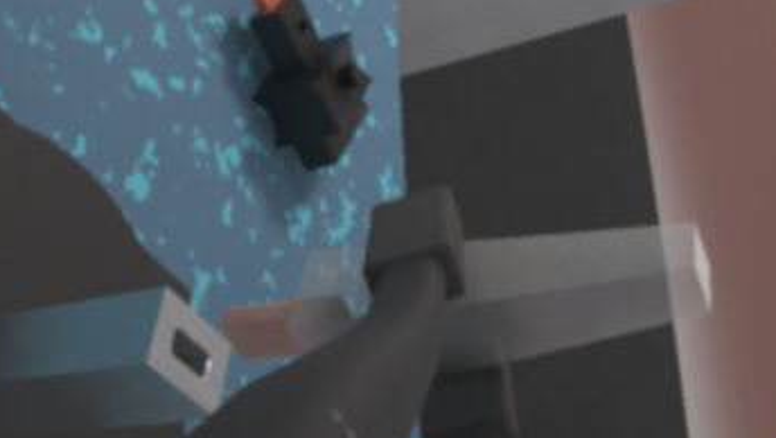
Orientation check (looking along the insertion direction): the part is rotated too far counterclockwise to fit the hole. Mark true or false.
False
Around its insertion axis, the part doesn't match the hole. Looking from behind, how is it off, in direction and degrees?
Clockwise by 9°
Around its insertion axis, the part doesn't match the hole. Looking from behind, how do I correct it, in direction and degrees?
Counter-clockwise by 9°
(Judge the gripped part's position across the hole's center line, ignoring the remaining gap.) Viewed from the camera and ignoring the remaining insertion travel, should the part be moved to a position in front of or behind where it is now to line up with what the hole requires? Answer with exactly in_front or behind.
behind
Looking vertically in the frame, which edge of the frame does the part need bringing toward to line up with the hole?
The bottom edge
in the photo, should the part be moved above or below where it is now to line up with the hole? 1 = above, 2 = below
2
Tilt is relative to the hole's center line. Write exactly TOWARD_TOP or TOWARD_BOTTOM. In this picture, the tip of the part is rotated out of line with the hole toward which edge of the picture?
TOWARD_TOP
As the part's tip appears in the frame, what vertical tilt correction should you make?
Tip tilted down
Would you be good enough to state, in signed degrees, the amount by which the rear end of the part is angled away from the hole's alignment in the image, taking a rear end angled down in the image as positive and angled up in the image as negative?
+2°
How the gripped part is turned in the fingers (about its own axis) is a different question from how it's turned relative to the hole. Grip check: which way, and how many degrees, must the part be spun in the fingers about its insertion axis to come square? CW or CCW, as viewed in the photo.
CW 20°
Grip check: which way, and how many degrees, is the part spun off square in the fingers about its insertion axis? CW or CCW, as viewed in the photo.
CCW 20°
